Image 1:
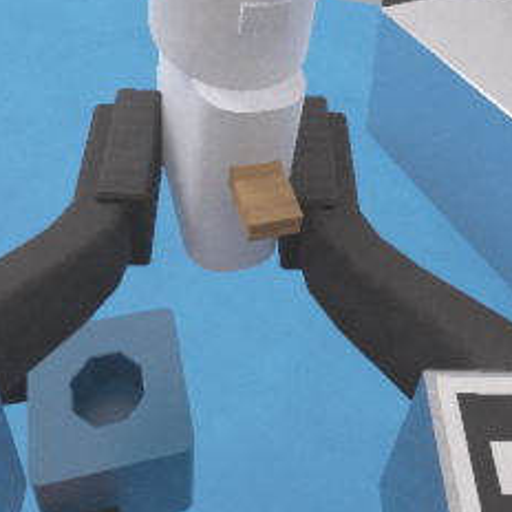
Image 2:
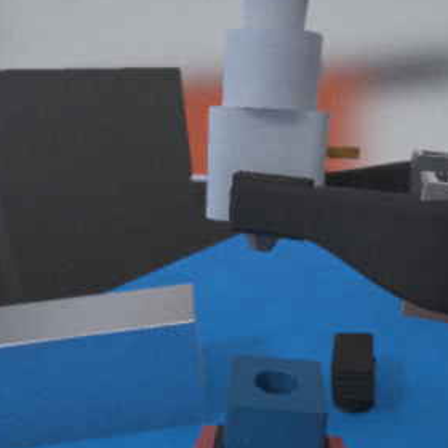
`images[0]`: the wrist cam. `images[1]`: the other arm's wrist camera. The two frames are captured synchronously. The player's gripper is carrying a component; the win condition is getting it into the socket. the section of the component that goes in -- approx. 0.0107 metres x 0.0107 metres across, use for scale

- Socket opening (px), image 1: [107, 387]
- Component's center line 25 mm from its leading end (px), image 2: [267, 154]
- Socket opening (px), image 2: [276, 381]
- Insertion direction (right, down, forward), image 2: [-0.07, 0.94, 0.33]
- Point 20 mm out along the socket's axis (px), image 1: [98, 320]
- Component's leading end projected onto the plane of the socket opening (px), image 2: [253, 347]
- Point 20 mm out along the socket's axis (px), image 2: [284, 310]
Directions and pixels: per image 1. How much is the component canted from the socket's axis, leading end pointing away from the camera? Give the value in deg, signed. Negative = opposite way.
-1
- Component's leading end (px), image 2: [261, 249]
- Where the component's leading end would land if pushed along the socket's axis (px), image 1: [205, 329]
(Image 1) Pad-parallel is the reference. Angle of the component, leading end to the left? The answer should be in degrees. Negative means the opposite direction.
2
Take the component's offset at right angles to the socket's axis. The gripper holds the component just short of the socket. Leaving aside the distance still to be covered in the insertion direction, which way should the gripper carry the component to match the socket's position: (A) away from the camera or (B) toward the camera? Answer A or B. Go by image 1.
B
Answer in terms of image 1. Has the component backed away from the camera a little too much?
Yes
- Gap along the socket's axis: 29.9 mm
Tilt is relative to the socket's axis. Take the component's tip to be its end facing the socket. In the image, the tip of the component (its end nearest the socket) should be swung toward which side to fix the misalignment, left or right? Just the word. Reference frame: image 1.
right
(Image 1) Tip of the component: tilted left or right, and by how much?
Left by 3°
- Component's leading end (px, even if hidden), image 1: [209, 221]
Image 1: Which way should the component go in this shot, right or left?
It should go left.
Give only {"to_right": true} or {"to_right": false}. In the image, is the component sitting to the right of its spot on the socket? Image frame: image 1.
{"to_right": true}
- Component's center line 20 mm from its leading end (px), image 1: [218, 123]
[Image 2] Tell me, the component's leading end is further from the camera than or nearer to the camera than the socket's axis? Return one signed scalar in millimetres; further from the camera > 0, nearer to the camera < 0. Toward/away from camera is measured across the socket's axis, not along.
17.0
